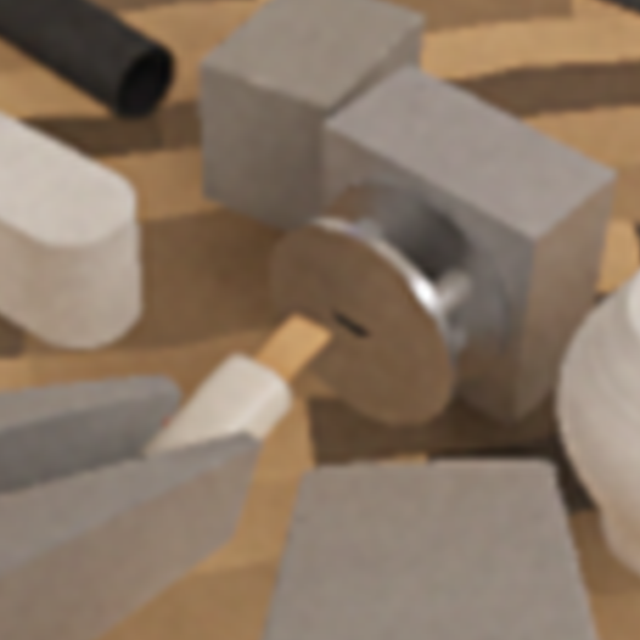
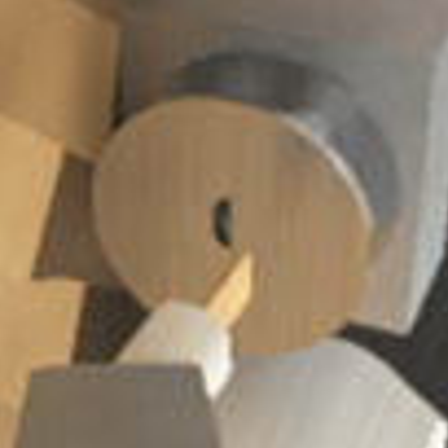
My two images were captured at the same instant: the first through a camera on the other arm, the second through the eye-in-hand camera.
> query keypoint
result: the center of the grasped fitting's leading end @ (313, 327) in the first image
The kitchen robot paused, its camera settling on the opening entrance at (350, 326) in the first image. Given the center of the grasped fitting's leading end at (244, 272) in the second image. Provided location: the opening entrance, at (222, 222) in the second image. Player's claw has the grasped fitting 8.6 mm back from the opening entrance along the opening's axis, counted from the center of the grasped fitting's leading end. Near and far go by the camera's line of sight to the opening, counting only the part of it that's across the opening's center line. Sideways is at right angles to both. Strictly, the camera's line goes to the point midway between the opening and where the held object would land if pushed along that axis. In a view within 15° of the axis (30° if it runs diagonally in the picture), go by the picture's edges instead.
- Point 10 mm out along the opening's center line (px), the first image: (307, 361)
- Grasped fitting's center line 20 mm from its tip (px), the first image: (229, 415)
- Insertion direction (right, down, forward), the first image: [0.66, -0.62, 0.42]
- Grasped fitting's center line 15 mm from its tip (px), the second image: (183, 355)
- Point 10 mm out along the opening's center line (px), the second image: (190, 267)
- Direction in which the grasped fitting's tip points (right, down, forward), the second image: [0.54, -0.67, 0.52]
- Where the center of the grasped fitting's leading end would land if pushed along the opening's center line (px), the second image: (270, 233)
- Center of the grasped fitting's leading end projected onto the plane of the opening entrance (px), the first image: (352, 297)
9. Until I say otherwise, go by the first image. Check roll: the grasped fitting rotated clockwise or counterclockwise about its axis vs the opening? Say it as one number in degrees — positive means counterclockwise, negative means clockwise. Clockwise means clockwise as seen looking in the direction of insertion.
0.0
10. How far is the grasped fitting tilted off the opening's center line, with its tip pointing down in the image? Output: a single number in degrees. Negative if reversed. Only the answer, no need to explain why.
-6.4
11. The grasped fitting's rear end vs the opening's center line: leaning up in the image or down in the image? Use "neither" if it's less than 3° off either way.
Down
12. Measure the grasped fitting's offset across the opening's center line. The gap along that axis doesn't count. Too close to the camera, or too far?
Too close.
